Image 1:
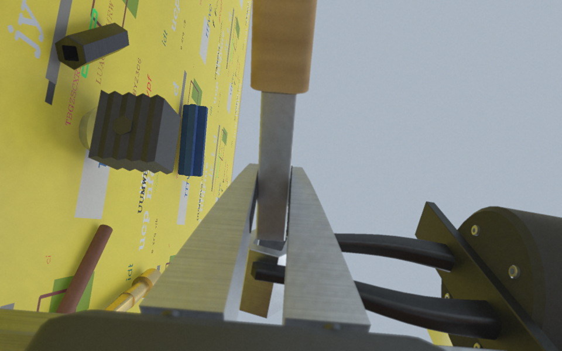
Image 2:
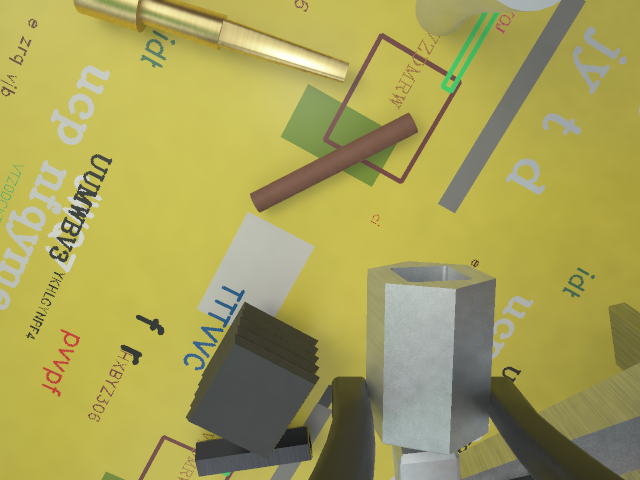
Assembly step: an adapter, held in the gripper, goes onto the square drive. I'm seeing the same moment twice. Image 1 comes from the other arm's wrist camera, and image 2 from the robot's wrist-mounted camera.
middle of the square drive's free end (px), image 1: (271,233)
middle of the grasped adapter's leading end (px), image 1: (270,240)
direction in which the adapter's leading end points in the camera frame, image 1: [0.17, -0.92, -0.35]
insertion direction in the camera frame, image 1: [0.06, -0.89, -0.46]
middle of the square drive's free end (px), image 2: (422,436)
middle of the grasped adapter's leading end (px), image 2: (424,423)
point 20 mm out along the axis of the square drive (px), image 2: (415,351)
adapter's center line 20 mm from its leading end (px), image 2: (427,332)
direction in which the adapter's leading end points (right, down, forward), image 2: [0.00, 0.99, 0.16]
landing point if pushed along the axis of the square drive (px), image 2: (425,436)
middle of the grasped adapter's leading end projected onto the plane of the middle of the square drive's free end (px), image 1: (270,234)

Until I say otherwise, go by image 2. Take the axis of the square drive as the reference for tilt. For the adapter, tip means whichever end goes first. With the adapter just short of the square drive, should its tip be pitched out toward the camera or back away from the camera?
Back away from the camera

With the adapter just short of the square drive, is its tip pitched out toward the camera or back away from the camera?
Out toward the camera

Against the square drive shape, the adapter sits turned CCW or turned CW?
CCW
